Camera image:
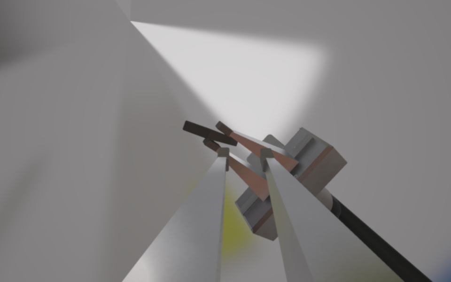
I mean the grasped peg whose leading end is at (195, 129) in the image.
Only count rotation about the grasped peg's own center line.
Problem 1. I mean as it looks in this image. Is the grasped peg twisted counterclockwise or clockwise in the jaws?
counterclockwise
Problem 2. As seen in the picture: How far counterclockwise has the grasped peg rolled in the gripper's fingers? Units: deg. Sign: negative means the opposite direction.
21
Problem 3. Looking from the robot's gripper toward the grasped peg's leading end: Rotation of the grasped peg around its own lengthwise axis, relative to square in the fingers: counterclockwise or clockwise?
clockwise
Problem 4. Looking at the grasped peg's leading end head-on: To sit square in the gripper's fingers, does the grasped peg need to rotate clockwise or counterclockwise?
clockwise
